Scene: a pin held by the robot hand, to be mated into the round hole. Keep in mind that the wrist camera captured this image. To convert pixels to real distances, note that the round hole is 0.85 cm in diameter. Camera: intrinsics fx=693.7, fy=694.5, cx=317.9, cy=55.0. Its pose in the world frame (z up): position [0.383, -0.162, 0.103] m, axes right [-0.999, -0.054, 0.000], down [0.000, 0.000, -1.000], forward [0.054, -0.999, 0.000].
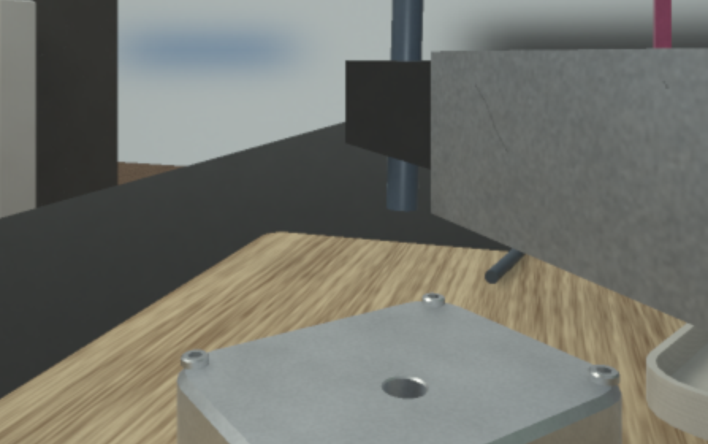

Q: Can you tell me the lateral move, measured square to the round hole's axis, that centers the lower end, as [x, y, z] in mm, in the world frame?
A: [-0.4, 2.8, 0.0]
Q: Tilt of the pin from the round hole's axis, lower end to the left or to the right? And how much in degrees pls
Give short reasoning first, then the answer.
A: Lower end at (402, 208)
30 mm back along its center line: (406, 57)
If it were straight, that would be at (402, 57)
The difference has a component of 4.2 px to the right
At about 5.04 px/mm, that's 4.2 / 5.04 = 0.8 mm
Its top leans asin(0.8 / 30) = 2° that way, so its lower end points to the left
Answer: left, 2 degrees
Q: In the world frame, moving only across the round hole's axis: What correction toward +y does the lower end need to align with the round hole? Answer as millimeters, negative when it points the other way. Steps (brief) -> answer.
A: Move to the right ≈ 0.6 mm, along [-1.00, 0.07, 0.00]
Move away from the viewer ≈ -2.8 mm, along [-0.07, -1.00, 0.00]
y: 0.6 × 0.07 + -2.8 × -1.0 = 2.8 mm
Answer: 2.8
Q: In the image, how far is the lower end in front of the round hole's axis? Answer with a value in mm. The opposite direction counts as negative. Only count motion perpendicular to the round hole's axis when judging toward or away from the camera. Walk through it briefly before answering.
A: Lower end at (402, 208), round hole at (404, 387)
Gap along the axis ≈ 34.1 mm
Pushed straight in, it lands at (402, 380)
Its miss has a component of 6.6 px away from the viewer
Scale that way ≈ 2.39 px/mm
Offset = 6.6 / 2.39 = 2.8 mm
Answer: -2.8
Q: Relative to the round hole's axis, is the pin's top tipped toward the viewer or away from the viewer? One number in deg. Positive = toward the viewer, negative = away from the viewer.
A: -3
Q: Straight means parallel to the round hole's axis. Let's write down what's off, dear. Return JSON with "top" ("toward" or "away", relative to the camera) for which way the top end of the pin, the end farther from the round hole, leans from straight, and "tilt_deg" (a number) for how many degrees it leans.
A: {"top": "away", "tilt_deg": 3}
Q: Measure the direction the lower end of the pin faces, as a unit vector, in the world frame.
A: [0.03, 0.05, -1.00]
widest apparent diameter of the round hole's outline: 44 px
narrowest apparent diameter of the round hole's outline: 21 px
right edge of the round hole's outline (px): (426, 388)
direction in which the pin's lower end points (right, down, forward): [-0.03, 1.00, -0.05]
